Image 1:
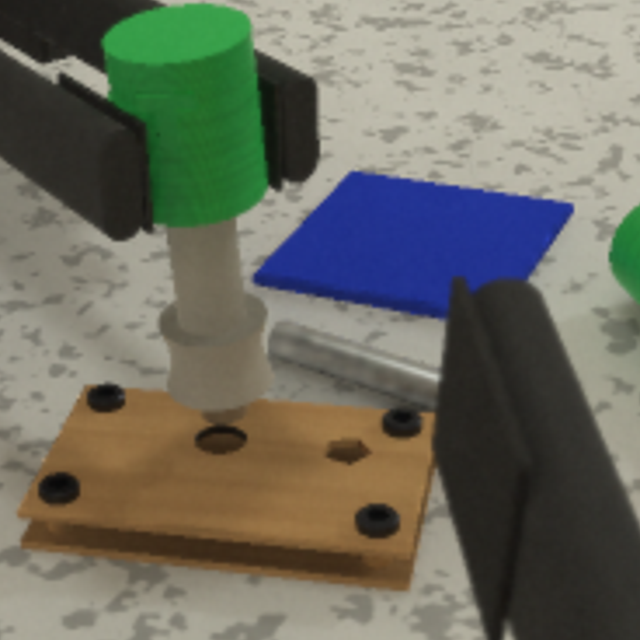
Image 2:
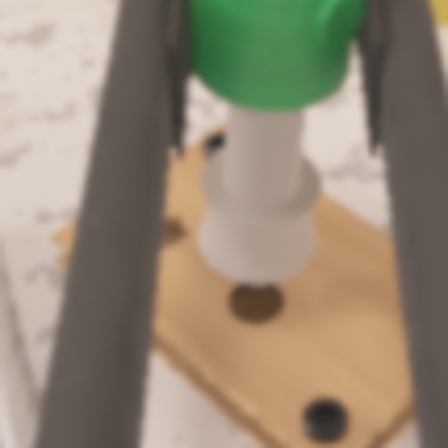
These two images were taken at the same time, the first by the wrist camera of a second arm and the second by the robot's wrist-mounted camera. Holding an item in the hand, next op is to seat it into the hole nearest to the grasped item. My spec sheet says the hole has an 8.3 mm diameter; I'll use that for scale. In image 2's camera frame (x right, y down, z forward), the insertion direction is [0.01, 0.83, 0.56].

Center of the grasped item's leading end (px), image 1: (224, 410)
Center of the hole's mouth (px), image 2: (256, 301)
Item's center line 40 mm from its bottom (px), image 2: (270, 56)
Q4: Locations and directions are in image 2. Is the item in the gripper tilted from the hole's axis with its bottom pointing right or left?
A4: Left
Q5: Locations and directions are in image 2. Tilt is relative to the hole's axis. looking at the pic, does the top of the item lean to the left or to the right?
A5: right
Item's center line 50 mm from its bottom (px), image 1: (188, 128)
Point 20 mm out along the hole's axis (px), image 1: (214, 333)
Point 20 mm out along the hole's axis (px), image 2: (253, 208)
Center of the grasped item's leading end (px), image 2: (255, 265)
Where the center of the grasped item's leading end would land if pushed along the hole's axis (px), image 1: (225, 443)
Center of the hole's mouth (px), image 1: (220, 439)
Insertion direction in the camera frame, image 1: [0.08, 0.86, 0.51]
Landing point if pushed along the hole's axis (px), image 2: (256, 293)
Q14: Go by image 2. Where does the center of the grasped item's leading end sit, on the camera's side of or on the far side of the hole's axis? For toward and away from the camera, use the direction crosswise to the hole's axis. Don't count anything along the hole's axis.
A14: Far side
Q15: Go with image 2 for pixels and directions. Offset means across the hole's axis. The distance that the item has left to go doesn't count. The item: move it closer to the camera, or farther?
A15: Closer
